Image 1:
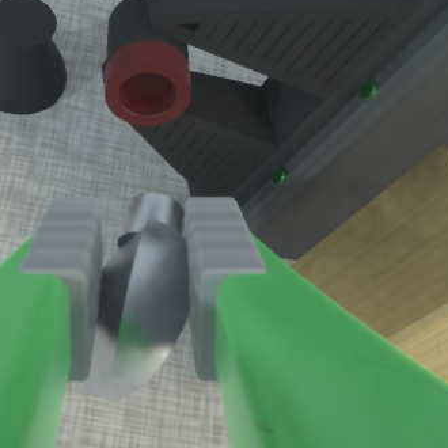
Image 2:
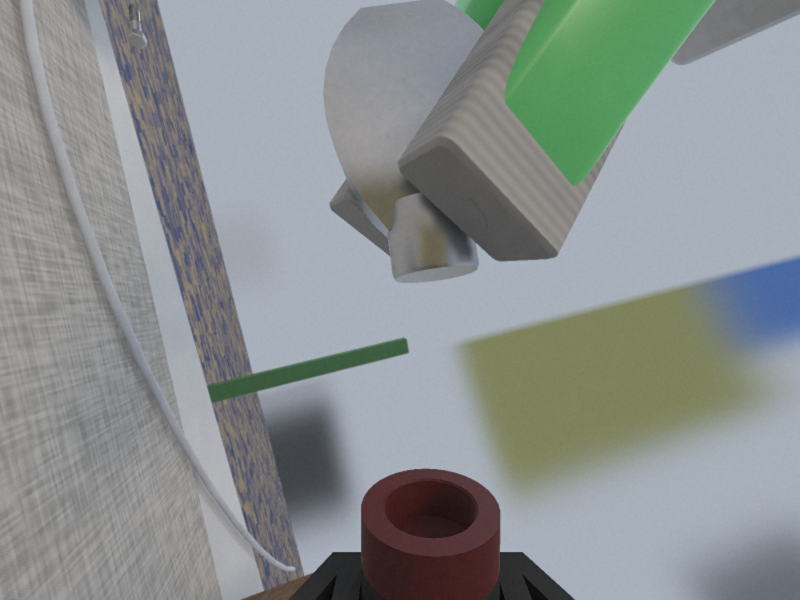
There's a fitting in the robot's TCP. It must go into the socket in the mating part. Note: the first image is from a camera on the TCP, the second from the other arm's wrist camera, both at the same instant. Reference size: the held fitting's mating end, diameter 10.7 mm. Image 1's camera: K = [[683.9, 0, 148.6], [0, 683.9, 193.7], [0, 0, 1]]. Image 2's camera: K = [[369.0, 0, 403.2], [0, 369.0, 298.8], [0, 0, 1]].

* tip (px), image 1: (156, 209)
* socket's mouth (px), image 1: (147, 95)
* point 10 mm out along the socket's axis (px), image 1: (147, 129)
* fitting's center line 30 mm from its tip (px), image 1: (119, 361)
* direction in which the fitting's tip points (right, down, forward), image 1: [0.20, -0.78, 0.59]
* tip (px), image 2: (436, 275)
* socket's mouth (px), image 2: (429, 504)
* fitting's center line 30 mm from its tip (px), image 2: (405, 52)
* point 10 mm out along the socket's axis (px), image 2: (430, 431)
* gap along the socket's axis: 30 mm
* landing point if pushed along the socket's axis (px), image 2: (434, 511)
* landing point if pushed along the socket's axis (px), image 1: (154, 96)
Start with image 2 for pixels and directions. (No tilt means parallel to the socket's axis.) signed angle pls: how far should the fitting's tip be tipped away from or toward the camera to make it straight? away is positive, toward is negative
+9°
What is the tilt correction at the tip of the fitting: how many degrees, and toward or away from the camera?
9° away from the camera
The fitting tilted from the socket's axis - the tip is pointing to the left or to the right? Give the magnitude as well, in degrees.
right, 8°
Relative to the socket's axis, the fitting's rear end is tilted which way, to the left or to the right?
left
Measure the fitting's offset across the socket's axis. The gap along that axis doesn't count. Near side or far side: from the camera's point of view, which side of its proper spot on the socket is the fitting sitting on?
Near side
